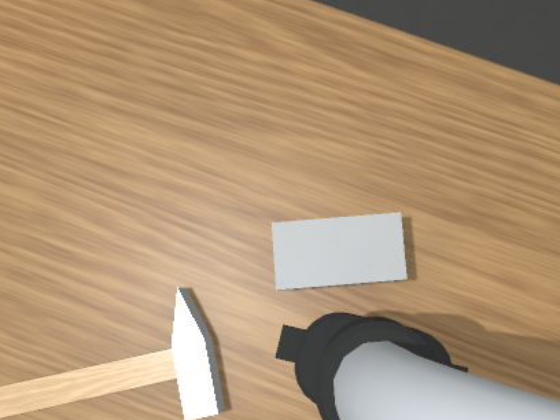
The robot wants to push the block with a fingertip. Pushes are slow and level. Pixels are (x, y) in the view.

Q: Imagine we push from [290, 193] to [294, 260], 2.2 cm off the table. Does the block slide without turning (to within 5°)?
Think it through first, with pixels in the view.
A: In the view, it goes mostly down.
The center of mass is at [339, 252].
The push's line passes left of the center of mass.
Pushing down, left of the center of mass, turns it counterclockwise.
Answer: No
